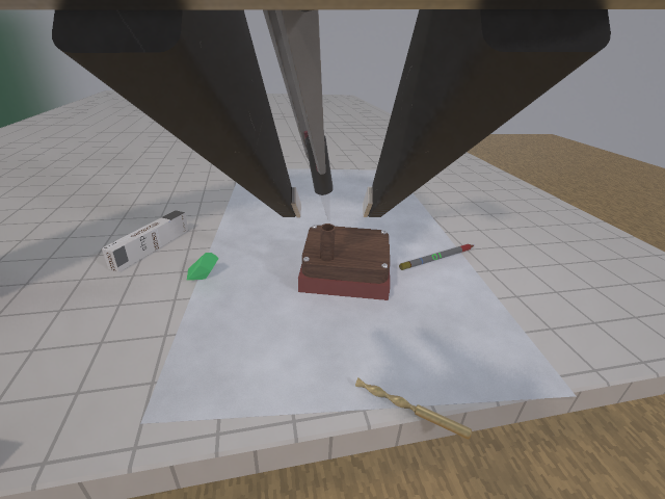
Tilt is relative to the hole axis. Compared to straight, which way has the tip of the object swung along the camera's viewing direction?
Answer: Away from the camera
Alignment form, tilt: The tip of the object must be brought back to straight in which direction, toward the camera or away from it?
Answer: The tip must be brought back 4.0° toward the camera.
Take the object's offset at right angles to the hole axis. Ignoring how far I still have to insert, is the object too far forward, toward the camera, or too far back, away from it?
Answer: It's too far forward.
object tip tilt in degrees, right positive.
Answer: 8.9
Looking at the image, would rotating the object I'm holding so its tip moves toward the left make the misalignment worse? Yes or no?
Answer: No
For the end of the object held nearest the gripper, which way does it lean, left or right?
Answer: left
